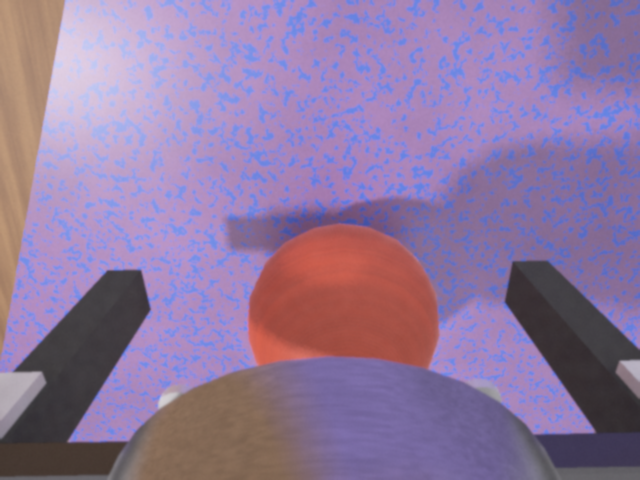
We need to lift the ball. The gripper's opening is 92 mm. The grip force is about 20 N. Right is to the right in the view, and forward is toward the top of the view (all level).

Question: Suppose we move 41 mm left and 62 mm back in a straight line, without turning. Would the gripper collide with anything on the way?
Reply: Yes.
